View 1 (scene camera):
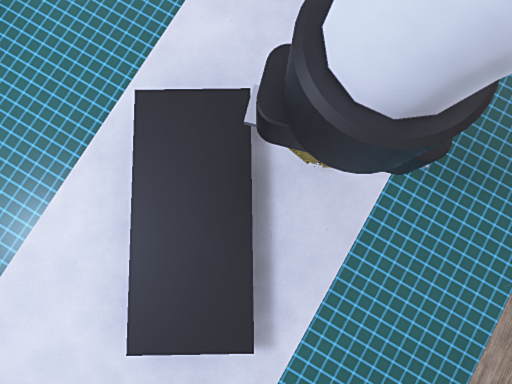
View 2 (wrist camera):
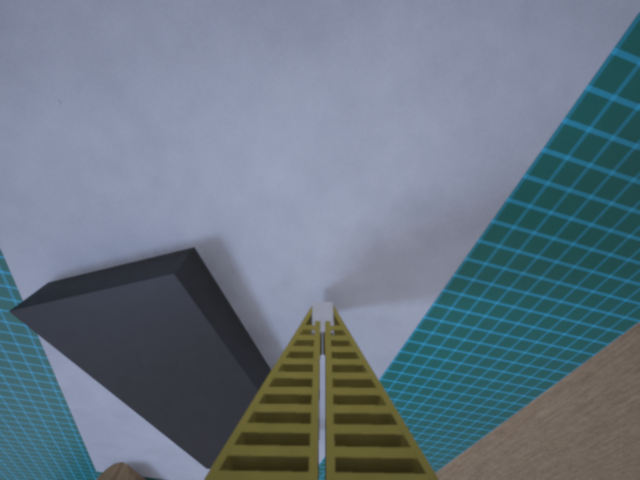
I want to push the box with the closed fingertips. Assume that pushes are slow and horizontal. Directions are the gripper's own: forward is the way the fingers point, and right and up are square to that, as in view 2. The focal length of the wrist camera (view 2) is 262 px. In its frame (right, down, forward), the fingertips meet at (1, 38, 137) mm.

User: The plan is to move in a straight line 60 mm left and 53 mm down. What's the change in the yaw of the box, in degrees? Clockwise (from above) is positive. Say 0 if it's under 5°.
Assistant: 0

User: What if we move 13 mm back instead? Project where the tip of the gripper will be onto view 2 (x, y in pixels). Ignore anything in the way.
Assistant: (322, 333)

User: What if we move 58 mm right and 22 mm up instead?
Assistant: (445, 281)

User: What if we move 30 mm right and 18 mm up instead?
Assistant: (385, 287)

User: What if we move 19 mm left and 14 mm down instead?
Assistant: (288, 330)
